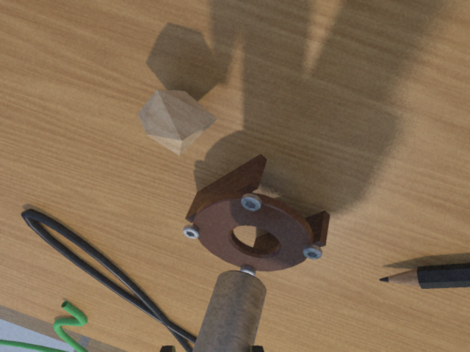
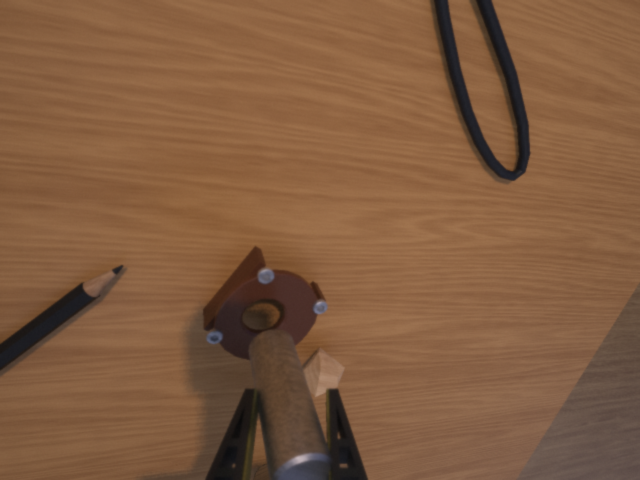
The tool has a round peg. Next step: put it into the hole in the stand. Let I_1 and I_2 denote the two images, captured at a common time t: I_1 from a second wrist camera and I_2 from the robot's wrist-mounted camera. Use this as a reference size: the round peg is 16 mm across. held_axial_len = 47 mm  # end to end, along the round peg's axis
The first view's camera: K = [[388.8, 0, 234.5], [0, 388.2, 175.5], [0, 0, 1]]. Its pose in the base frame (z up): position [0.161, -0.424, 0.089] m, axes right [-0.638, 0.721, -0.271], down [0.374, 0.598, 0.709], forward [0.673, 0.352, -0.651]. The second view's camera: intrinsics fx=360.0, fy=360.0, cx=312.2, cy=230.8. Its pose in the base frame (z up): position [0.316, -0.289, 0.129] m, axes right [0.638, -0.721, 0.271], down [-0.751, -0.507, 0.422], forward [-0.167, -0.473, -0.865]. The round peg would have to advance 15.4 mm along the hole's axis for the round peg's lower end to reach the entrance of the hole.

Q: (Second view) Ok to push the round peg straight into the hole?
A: Yes. It's lined up and straight, so slide it straight in.
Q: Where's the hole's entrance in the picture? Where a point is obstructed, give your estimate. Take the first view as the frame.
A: (254, 242)
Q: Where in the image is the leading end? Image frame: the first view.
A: (242, 282)
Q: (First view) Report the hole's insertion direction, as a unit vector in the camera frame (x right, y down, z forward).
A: [0.27, -0.71, 0.65]
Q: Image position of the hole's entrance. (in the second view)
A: (264, 318)
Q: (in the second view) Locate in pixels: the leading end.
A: (270, 345)
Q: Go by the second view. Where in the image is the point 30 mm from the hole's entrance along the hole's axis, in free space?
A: (278, 377)
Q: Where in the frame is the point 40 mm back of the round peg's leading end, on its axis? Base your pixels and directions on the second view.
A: (297, 452)
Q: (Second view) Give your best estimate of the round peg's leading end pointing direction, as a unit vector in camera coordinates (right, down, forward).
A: [-0.27, -0.42, 0.87]
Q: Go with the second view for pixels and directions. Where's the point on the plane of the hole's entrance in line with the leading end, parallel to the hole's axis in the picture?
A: (264, 318)
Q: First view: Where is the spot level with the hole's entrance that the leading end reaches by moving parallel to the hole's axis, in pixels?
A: (254, 242)
